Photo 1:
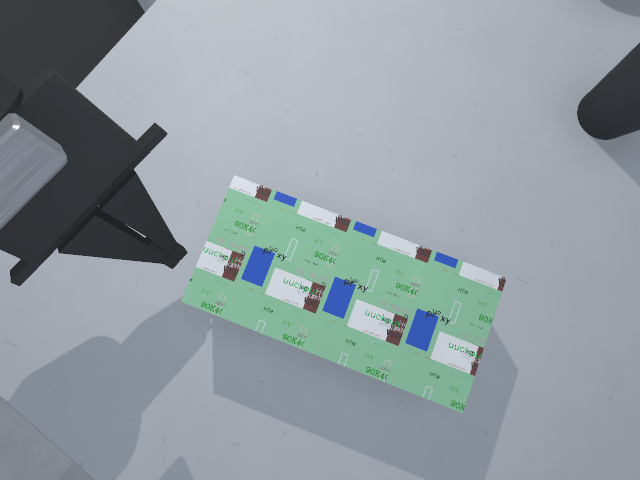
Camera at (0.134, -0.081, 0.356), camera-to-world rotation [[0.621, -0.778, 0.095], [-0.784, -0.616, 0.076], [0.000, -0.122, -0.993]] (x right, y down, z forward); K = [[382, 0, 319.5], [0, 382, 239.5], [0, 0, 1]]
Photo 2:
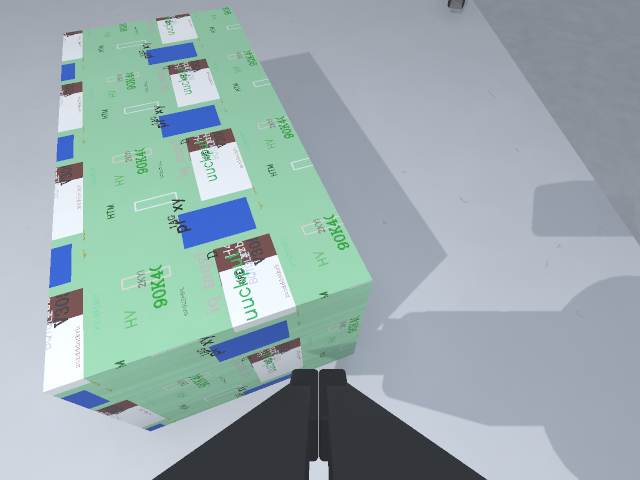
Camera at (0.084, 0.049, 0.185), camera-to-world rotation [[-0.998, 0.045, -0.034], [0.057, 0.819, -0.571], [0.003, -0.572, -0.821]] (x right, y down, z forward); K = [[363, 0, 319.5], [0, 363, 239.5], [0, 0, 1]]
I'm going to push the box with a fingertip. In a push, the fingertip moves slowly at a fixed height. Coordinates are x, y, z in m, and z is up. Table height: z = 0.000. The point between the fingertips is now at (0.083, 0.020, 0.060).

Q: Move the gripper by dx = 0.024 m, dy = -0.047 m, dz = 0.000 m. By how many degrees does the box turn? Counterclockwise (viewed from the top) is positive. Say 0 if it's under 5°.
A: 0

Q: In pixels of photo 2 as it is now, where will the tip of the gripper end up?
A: (252, 266)

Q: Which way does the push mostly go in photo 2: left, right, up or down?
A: up

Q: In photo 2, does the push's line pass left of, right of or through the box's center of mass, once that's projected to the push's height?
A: Through it
